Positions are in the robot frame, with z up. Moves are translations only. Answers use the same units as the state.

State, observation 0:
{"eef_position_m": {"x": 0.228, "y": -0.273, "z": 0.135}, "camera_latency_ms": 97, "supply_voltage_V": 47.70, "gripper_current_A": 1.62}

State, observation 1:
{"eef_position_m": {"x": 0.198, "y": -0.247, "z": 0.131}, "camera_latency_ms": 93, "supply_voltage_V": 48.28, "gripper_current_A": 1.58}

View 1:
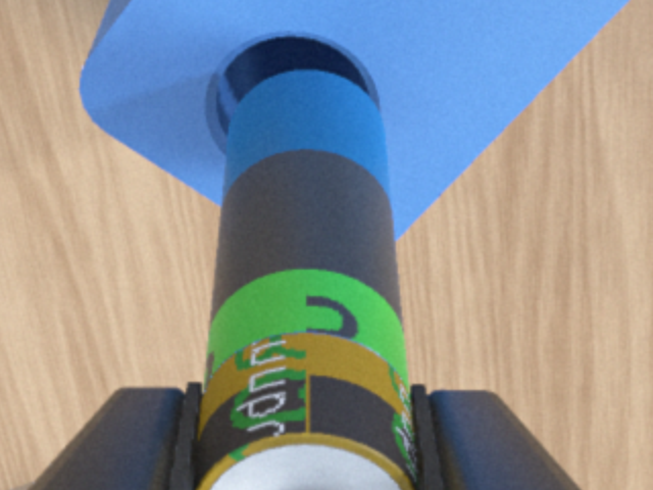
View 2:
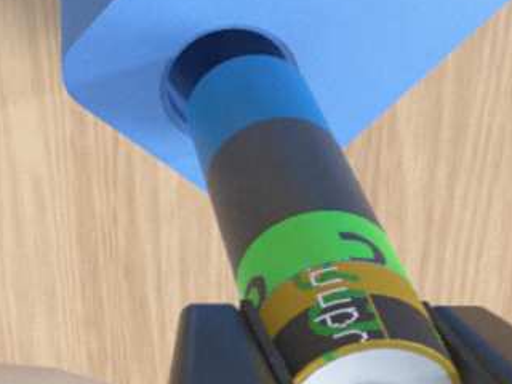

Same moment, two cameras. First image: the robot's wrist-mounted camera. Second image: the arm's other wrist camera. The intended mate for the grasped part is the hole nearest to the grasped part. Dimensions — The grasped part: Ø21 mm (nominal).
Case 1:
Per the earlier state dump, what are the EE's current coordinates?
{"x": 0.198, "y": -0.247, "z": 0.131}
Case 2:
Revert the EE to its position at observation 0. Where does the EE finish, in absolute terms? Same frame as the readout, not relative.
{"x": 0.228, "y": -0.273, "z": 0.135}
